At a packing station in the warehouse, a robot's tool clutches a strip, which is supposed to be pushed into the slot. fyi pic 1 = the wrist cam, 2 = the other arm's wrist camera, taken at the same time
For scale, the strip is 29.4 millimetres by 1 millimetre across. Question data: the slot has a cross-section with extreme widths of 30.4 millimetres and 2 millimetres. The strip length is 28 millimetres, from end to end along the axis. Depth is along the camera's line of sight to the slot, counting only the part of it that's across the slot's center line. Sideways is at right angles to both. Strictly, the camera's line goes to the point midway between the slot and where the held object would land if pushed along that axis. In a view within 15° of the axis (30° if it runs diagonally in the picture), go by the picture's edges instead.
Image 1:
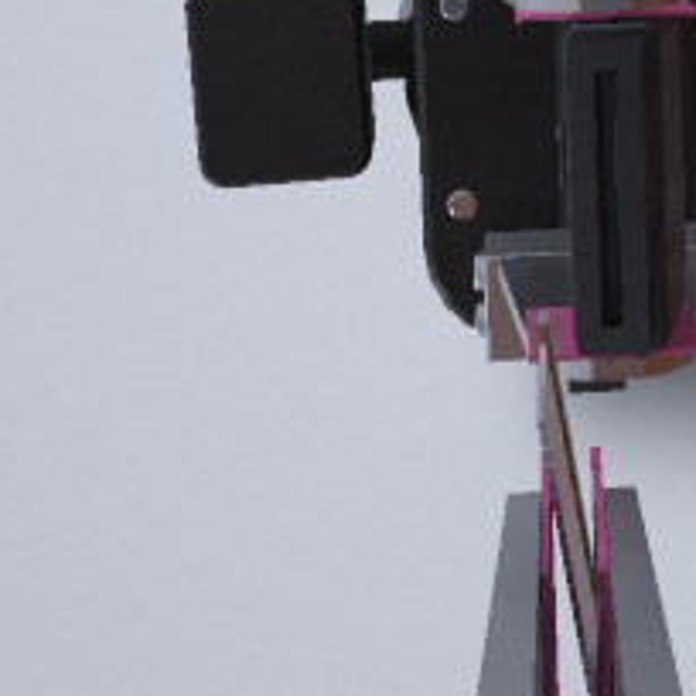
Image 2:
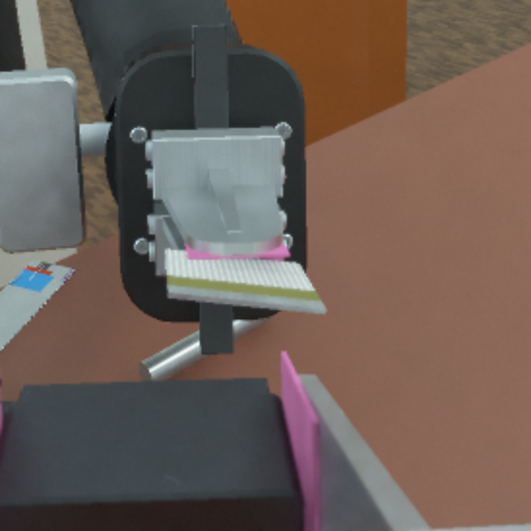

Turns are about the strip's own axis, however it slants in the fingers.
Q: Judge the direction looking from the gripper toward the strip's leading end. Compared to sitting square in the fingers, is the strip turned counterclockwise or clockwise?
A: Counterclockwise
